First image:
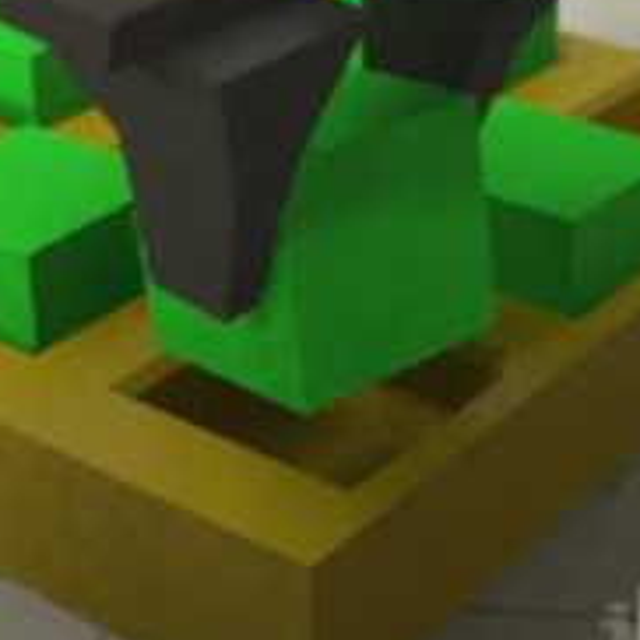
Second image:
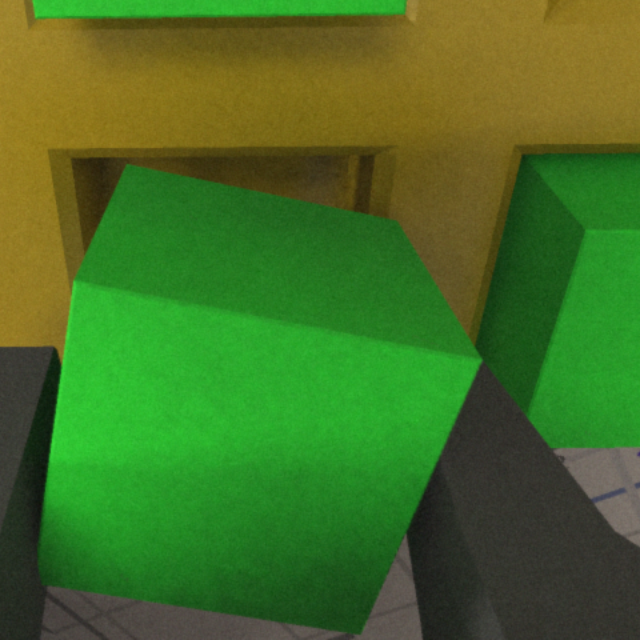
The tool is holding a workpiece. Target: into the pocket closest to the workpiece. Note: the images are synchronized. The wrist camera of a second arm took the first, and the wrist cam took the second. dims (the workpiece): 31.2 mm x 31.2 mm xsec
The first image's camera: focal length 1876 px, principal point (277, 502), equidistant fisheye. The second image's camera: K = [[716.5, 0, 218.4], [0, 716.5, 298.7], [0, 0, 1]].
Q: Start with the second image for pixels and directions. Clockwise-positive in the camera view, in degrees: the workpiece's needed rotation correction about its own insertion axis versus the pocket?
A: -13°
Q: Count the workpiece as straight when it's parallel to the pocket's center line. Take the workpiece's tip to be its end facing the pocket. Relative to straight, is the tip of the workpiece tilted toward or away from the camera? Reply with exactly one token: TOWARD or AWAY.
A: AWAY
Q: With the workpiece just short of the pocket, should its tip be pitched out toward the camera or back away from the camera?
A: Out toward the camera
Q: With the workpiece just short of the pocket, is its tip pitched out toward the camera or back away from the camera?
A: Back away from the camera
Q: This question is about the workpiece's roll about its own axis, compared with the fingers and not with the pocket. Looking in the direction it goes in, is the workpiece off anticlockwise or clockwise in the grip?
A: clockwise
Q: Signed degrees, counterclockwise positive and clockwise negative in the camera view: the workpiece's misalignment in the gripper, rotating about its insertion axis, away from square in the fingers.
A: -13°
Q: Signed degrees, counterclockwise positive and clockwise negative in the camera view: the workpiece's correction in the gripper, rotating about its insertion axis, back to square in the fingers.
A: 13°
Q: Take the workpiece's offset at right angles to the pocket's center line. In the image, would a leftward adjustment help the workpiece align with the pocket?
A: Yes
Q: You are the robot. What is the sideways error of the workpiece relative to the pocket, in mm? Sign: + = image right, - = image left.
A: +1.2 mm
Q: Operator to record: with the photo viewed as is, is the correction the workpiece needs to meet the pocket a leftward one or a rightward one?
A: Leftward
